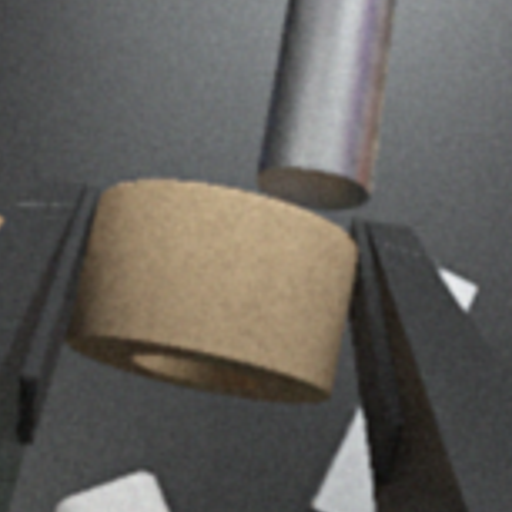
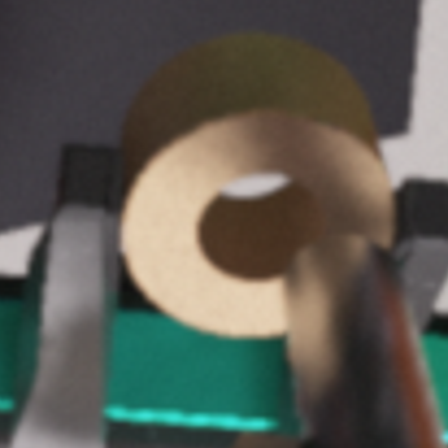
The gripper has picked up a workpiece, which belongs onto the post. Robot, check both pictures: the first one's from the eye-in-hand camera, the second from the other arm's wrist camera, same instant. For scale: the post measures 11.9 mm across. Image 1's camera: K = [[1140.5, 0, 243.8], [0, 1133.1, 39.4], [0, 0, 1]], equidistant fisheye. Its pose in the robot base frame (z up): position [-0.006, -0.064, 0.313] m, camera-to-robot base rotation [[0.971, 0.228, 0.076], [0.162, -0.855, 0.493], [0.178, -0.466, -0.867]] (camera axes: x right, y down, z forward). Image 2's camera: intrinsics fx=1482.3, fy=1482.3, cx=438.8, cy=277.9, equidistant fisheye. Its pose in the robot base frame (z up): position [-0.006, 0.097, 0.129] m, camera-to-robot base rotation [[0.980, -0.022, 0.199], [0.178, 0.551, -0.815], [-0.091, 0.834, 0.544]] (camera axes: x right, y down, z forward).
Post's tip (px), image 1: [313, 189]
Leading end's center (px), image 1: [228, 228]
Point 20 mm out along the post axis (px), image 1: [281, 379]
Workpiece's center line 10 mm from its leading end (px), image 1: [207, 321]
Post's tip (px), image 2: [341, 286]
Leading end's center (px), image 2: [261, 230]
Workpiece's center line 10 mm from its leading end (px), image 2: [251, 173]
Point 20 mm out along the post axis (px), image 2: [319, 176]
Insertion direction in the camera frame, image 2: [0.17, 0.58, -0.79]
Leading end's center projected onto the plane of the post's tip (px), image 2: [265, 259]
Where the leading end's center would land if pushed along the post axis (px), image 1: [236, 184]

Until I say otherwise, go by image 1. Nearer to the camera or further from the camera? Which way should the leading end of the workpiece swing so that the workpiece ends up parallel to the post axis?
Further

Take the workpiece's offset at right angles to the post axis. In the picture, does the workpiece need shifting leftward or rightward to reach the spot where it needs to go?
It needs shifting rightward.

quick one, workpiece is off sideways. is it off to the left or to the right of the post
to the left

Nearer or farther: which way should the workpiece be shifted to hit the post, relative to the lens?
Nearer

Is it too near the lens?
No

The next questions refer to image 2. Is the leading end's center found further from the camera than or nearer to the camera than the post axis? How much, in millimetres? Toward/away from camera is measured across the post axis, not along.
4.6 mm nearer

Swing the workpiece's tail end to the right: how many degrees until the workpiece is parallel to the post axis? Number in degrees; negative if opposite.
1

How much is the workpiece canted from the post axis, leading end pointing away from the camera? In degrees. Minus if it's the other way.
2

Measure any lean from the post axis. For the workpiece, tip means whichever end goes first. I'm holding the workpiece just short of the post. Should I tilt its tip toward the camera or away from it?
Toward the camera.
